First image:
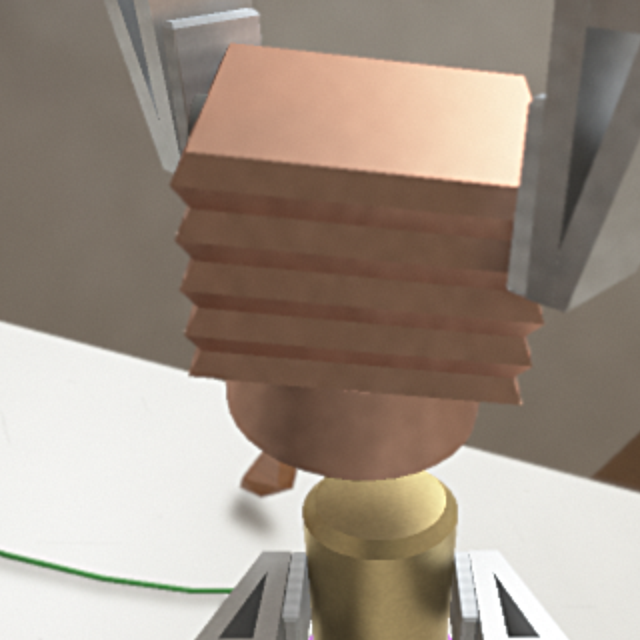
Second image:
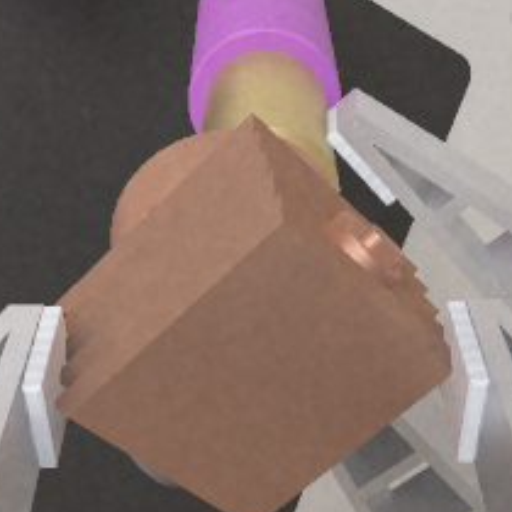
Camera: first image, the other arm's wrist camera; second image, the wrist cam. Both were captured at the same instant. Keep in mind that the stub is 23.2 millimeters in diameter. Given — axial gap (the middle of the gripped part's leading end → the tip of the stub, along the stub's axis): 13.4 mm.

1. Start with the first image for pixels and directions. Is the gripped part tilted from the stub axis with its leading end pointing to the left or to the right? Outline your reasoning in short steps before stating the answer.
Leading end at (352, 398)
30 mm back along its center line: (372, 175)
If it were straight, that would be at (346, 165)
The difference has a component of 25.7 px to the right
At about 8.89 px/mm, that's 25.7 / 8.89 = 2.9 mm
Its rear end leans asin(2.9 / 30) = 6° that way, so its leading end points to the left
=> Left
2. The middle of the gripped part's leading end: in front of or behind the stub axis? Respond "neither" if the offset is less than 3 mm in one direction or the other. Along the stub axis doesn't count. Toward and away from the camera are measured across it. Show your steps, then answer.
The first image: leading end at (352, 398), stub at (380, 497)
The second image: leading end at (228, 236), stub at (268, 199)
Let g be the gap along the axis, d the offset away from the first image's camera, and s the offset to the right in the first image
s ≈ -3.7 mm
In the first image it looks 13.8 mm out along the axis: 0.79 g + 0.61 d + 0.01 s = 13.8
In the second image it looks 5.2 mm out along the axis: 0.48 g - 0.65 d - 0.59 s = 5.2
Solving: g = 13.4 mm, d = 5.3 mm
=> Behind
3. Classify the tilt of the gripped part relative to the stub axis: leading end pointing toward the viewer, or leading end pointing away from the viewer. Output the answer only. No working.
Away
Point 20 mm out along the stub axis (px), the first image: (380, 374)
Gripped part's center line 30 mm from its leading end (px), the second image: (257, 359)
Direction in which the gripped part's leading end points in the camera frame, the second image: [-0.16, -0.61, 0.78]
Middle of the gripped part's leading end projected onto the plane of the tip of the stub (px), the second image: (229, 193)
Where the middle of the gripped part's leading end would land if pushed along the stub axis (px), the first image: (354, 476)
